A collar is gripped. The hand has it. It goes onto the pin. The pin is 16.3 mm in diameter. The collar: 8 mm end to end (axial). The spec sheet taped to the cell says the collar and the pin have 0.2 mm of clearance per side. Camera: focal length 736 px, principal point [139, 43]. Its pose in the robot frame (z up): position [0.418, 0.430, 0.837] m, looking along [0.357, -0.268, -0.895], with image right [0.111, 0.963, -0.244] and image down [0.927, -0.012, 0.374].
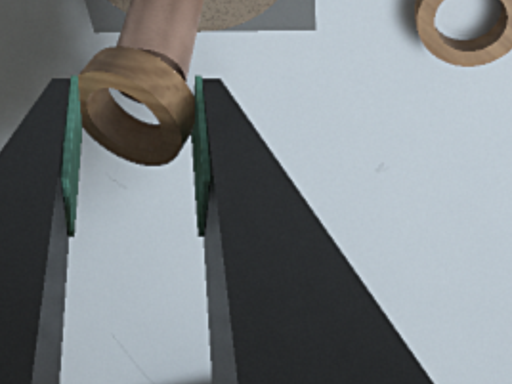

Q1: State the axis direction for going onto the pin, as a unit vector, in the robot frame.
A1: [-0.34, 0.00, -0.94]
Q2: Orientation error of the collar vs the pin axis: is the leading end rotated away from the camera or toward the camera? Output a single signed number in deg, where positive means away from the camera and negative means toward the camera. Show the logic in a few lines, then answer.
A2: Leading end at [142, 93]
10 mm back along its center line: [118, 127]
If it were straight, that would be at [132, 131]
The difference has a component of 2.1 px away from the camera
At about 3.31 px/mm, that's 2.1 / 3.31 = 0.6 mm
Its back end leans asin(0.6 / 10) = 3° that way, so its leading end points toward the camera
Final answer: -3
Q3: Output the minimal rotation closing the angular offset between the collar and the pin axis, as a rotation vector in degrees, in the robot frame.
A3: [-15, 2, 6]
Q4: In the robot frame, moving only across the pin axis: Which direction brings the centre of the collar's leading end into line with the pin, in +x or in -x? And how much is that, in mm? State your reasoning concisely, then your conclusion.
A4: Move right ≈ 0.0 mm, along [0.34, 0.93, -0.12]
Move away from the camera ≈ 0.0 mm, along [0.88, -0.36, -0.32]
x: 0.0 × 0.34 + 0.0 × 0.88 = 0.0 mm
Final answer: 0.0 mm
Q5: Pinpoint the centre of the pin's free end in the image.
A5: [147, 78]
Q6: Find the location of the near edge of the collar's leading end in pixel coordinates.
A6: [152, 53]
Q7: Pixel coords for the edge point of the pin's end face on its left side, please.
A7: [109, 68]
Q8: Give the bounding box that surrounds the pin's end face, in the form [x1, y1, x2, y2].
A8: [108, 49, 186, 105]
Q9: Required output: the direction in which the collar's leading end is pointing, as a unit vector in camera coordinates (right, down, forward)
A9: [0.47, -0.61, 0.64]
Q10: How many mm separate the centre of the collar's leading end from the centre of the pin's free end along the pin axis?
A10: 4.6 mm
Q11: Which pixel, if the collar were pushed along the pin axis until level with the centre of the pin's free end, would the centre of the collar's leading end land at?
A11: [146, 78]
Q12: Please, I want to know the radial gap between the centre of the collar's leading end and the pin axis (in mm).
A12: 0.0 mm
